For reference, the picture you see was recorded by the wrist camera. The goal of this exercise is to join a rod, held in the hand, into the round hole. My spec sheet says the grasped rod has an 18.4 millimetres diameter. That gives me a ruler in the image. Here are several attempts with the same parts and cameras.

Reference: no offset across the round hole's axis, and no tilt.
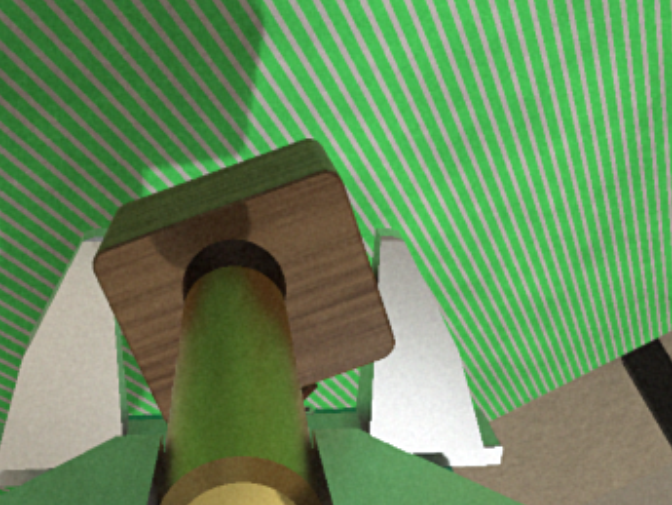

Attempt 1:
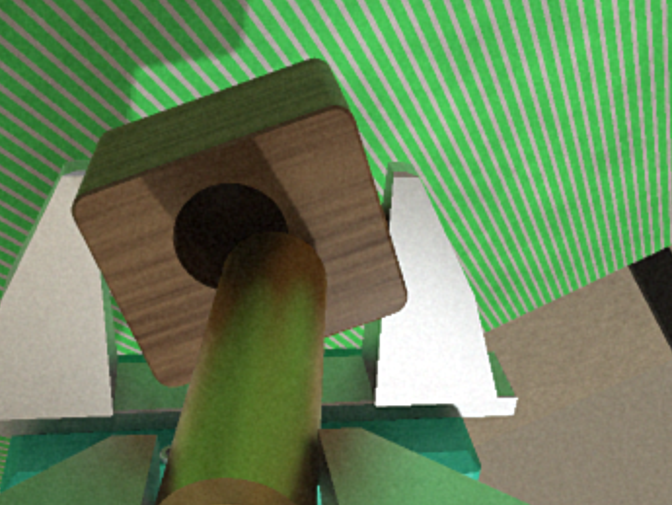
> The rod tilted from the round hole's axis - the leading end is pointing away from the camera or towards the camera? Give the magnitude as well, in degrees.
0°
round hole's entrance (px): [231, 239]

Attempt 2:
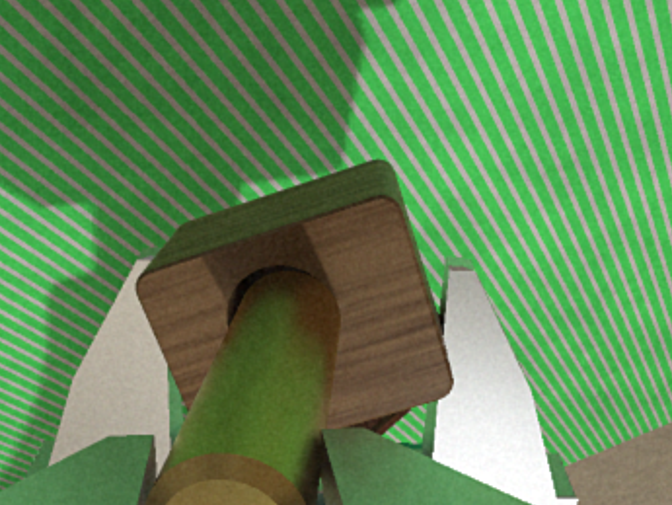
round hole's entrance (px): [281, 318]
